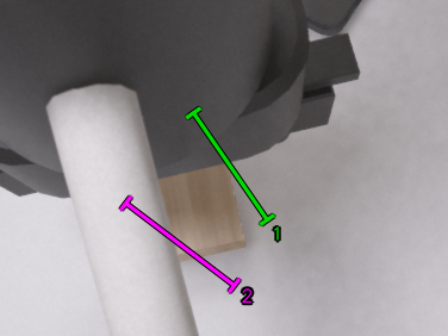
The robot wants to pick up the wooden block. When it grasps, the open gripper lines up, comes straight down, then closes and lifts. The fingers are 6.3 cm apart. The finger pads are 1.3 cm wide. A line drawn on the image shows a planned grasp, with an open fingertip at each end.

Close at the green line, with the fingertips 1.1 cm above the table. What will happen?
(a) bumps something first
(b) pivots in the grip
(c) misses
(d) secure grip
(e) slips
e
